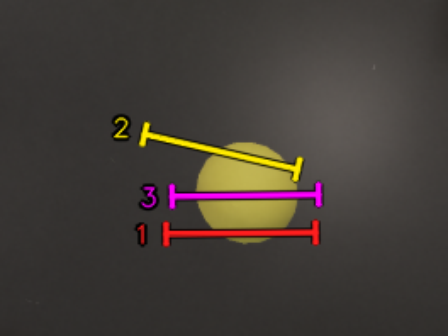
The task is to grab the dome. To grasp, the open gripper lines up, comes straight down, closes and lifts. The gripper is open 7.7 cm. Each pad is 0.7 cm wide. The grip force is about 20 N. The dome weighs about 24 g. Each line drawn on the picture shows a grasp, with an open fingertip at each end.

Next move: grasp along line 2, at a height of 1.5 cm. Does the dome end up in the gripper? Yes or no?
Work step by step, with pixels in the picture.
Open fingertips: (144, 134) and (297, 169)
Way in: clear.
The fingers overlap it by 0.6 cm from their tips.
They only catch its edge, so the first finger pushes it aside.
Answer: No
